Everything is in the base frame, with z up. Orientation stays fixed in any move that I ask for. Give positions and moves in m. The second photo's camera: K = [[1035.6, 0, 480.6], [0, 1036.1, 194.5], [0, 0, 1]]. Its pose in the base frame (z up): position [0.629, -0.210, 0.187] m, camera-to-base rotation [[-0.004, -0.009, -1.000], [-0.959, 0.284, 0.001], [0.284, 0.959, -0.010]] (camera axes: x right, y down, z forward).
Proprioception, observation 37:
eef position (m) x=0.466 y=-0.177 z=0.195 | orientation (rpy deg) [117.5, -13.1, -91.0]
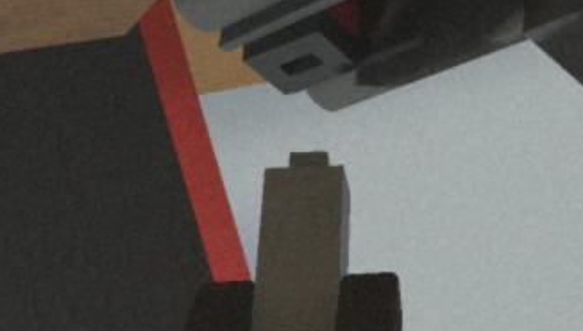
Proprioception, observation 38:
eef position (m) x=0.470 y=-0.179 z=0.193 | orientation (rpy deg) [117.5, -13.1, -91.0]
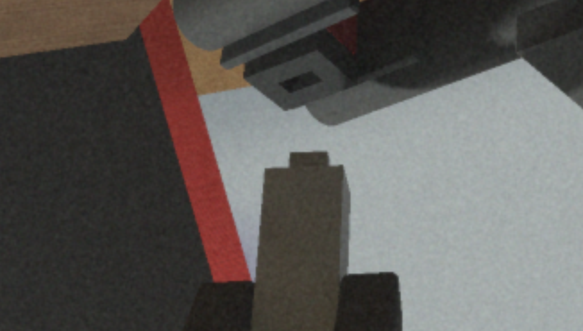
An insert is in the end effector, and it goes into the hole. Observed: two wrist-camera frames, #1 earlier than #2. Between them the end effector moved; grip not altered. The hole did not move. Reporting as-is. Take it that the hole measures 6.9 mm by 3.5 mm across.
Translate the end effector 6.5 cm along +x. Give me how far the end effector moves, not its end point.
x=0.065 y=0.000 z=0.000
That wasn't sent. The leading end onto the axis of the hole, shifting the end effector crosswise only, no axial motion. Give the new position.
x=0.472 y=-0.178 z=0.191
